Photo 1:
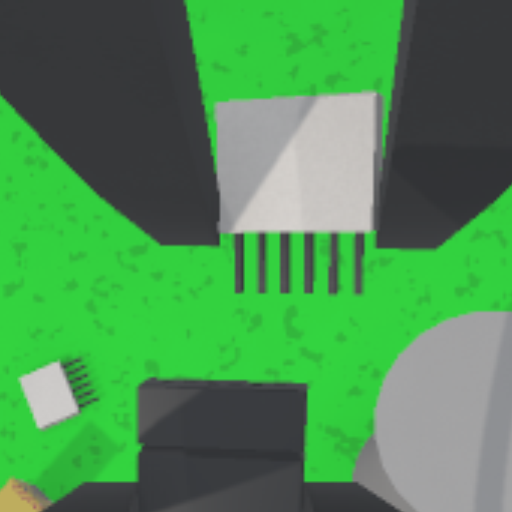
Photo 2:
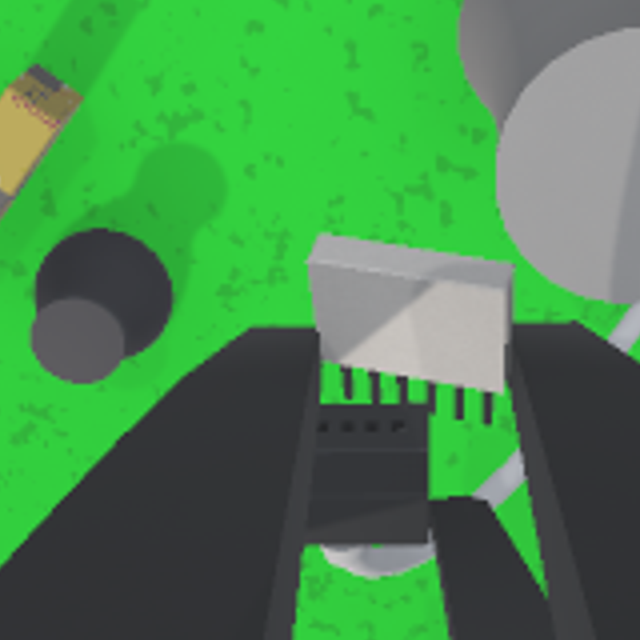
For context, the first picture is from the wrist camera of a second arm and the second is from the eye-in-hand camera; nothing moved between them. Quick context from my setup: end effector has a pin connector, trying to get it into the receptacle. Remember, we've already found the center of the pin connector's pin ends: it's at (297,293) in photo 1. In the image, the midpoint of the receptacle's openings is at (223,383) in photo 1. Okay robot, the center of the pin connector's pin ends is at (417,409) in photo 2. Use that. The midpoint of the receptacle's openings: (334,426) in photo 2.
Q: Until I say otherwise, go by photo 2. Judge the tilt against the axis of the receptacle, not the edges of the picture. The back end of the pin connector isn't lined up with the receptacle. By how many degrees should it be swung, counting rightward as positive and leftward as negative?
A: +2°

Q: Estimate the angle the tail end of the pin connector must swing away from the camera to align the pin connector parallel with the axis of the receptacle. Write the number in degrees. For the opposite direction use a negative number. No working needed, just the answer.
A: 2

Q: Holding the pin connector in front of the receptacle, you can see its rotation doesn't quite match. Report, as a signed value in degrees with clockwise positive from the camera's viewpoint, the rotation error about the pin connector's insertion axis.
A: +16 degrees

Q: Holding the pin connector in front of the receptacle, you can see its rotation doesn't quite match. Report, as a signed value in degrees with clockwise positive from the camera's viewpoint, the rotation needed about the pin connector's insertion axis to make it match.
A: -16 degrees

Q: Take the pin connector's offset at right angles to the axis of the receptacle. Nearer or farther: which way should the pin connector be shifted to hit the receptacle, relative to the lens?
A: Farther

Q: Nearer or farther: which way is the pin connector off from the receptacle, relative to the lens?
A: Nearer

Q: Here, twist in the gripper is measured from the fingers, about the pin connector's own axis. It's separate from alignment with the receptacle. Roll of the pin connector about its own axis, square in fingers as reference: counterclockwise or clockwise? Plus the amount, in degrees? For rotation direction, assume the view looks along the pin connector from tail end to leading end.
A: 16° clockwise
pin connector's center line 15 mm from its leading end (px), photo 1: (297,182)
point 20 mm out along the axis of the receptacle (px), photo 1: (226,252)
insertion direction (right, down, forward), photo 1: [-0.02, 0.97, 0.25]
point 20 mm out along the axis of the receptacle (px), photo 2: (326,324)
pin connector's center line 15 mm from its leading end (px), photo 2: (413,327)
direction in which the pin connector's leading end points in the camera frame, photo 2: [0.04, 0.67, 0.74]
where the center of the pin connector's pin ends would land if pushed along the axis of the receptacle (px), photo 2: (418,481)
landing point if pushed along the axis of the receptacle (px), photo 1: (293,395)

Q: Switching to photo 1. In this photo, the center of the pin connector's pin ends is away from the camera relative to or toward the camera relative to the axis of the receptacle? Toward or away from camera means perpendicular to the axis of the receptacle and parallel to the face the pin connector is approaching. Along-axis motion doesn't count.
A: toward

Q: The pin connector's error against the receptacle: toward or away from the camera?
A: Toward
